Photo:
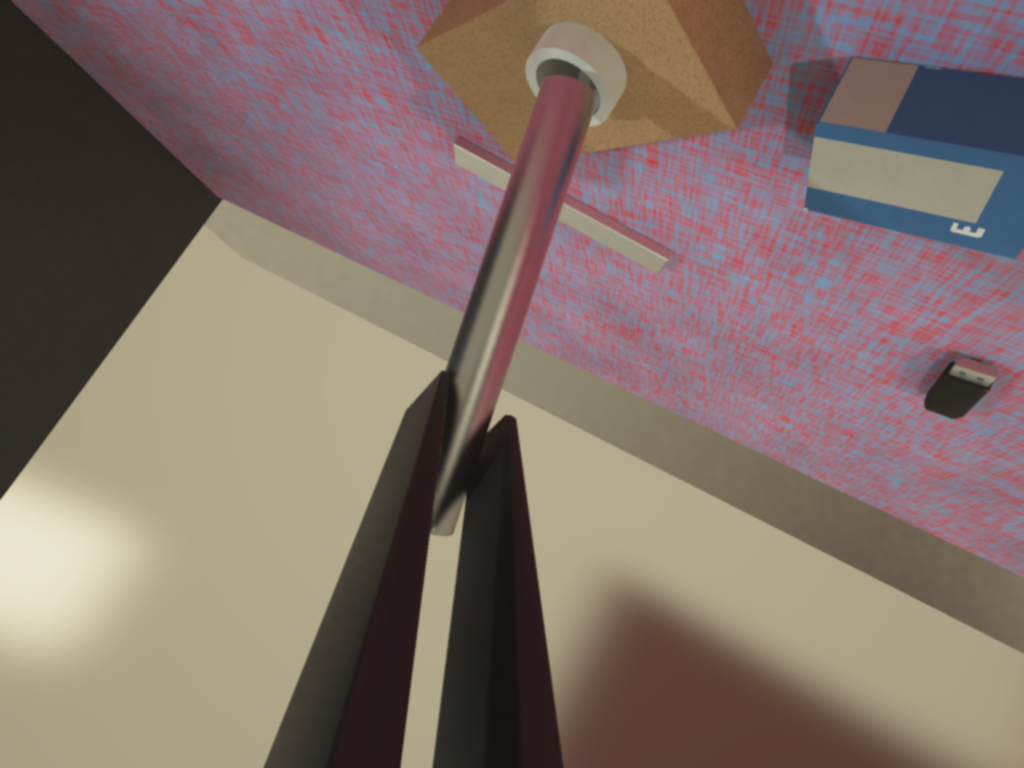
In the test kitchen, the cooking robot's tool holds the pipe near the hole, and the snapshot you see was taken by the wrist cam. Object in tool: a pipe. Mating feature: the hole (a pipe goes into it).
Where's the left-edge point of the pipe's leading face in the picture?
x=542, y=81
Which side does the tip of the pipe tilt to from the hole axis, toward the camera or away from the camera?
Toward
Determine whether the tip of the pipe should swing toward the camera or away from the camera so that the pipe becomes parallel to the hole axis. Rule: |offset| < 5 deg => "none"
Away
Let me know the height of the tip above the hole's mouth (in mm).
3.6 mm
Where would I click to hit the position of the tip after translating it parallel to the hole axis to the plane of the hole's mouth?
x=575, y=83
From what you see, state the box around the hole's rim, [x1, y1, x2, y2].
[536, 58, 600, 117]
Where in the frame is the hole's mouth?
x=567, y=89
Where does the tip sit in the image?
x=569, y=93
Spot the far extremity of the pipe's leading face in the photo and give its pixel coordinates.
x=560, y=104
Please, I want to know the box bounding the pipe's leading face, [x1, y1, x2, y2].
[541, 74, 597, 109]
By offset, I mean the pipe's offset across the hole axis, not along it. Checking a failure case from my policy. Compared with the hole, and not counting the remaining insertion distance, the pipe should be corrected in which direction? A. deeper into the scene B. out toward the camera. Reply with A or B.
A
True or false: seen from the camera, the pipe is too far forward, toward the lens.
True
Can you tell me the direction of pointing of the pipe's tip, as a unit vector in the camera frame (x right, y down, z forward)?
[0.31, -0.95, 0.04]
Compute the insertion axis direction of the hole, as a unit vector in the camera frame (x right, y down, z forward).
[0.49, -0.85, 0.19]
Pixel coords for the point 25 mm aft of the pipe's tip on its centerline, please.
x=540, y=178
